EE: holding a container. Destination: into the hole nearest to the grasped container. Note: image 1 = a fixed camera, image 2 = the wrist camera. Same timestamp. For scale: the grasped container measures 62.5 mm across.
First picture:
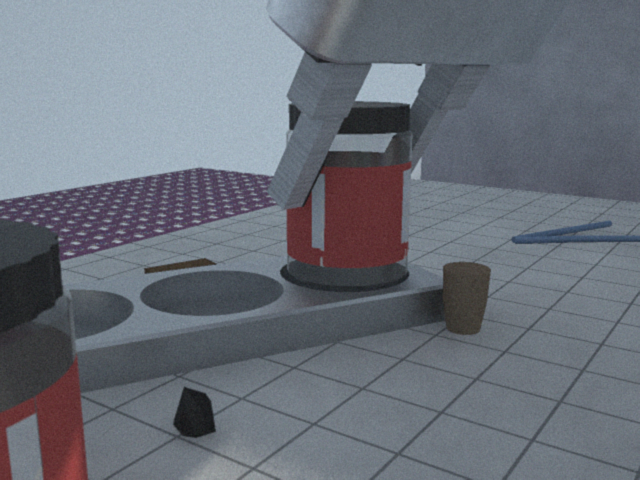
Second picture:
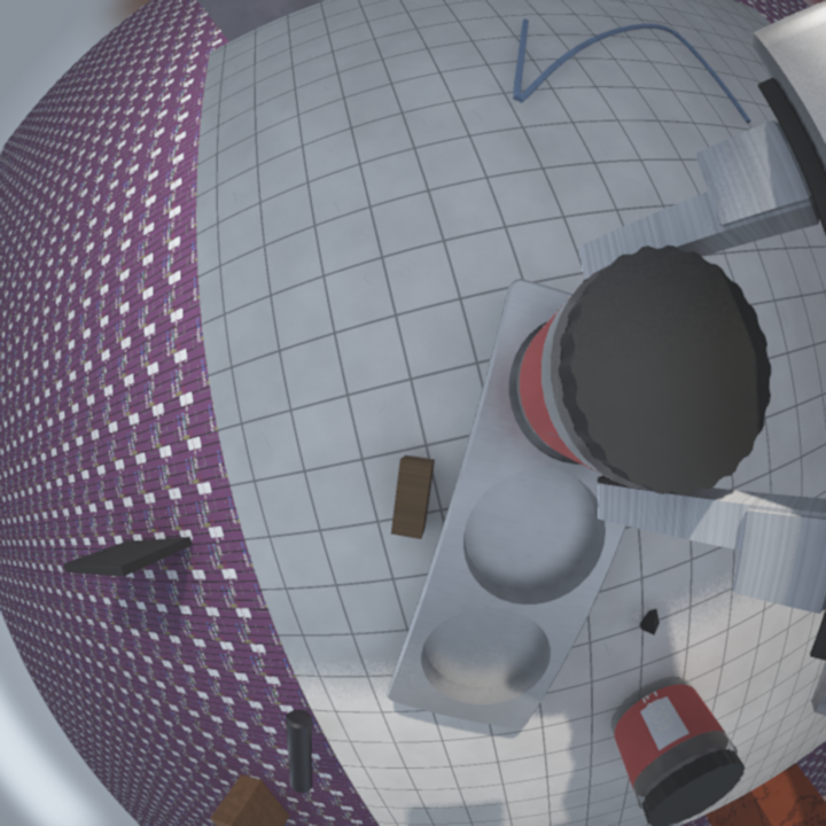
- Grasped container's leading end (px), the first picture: (347, 271)
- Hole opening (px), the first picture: (344, 271)
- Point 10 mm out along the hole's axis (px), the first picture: (344, 252)
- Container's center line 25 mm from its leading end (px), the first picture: (347, 224)
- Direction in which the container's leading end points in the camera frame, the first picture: [0.00, 0.97, 0.25]
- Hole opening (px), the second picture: (582, 388)
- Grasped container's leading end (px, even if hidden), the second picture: (584, 386)
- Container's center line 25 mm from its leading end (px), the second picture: (603, 382)
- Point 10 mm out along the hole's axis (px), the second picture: (589, 387)
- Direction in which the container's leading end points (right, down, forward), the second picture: [0.15, -0.01, 0.99]
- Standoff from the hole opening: 0.2 mm
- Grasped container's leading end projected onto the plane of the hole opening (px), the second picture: (584, 386)
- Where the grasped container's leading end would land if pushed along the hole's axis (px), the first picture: (347, 271)
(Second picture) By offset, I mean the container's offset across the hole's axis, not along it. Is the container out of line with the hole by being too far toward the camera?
No
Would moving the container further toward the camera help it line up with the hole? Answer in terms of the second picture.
Yes
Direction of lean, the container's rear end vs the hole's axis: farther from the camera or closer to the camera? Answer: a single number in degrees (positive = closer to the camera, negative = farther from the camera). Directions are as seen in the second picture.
0.0
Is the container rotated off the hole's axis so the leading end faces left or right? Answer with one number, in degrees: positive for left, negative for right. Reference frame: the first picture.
-0.1
